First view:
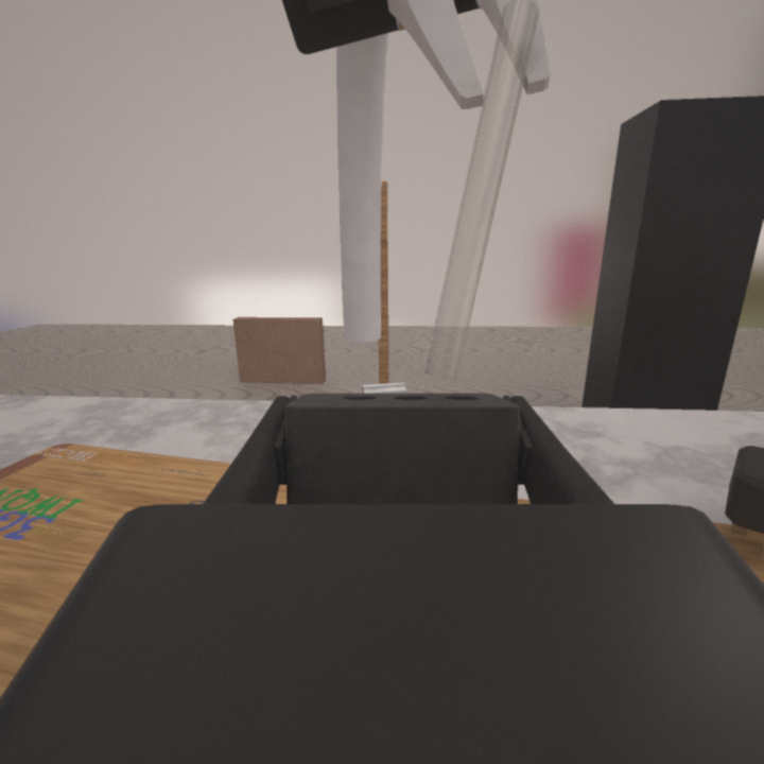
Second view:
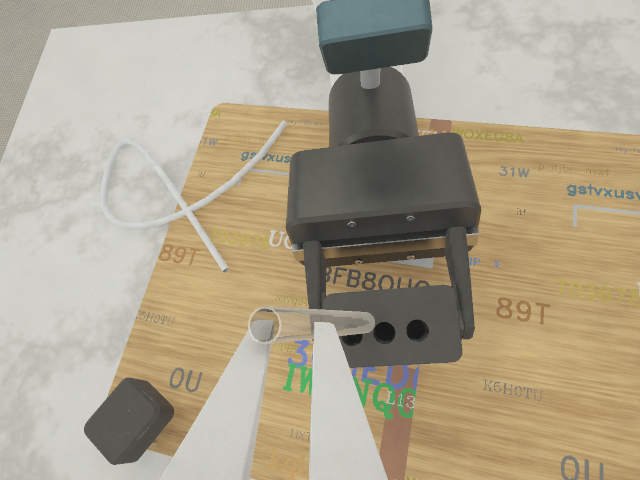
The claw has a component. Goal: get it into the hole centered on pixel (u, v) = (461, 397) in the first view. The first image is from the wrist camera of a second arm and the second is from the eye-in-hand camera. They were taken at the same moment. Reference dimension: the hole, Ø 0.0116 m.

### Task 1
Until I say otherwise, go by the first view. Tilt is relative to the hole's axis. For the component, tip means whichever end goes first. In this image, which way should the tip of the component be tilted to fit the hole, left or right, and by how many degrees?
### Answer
Right, 12 degrees

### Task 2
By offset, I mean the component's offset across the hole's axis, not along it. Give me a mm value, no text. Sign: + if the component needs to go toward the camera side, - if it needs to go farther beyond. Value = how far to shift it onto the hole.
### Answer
-7.4

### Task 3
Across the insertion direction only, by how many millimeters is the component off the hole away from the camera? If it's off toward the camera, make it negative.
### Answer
-7.4 mm

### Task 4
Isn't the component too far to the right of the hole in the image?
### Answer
No

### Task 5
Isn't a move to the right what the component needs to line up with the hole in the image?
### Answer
Yes

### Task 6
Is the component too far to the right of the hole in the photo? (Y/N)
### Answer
N
